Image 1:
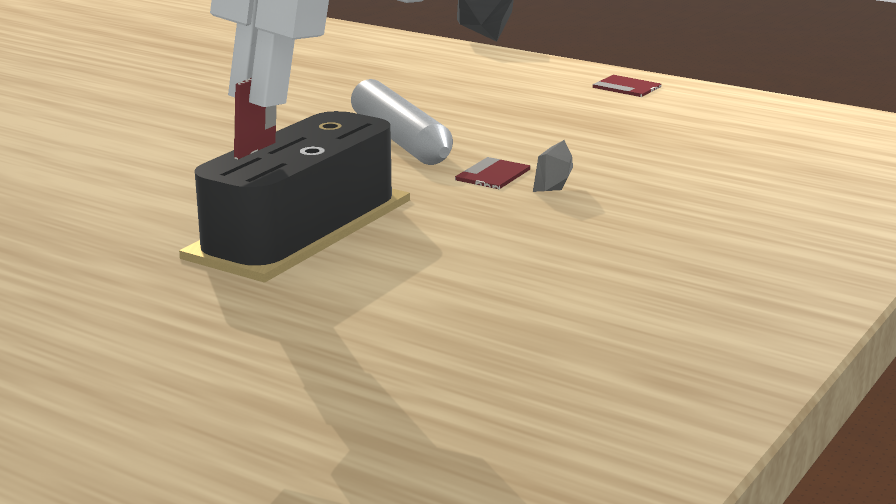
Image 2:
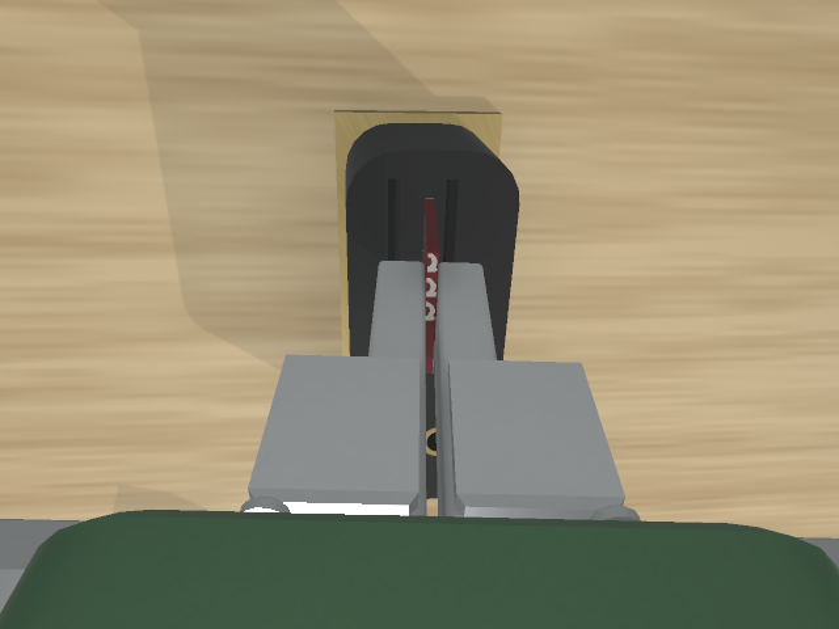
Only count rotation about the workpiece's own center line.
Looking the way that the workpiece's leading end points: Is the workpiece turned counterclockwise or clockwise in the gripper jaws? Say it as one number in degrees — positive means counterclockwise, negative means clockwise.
0
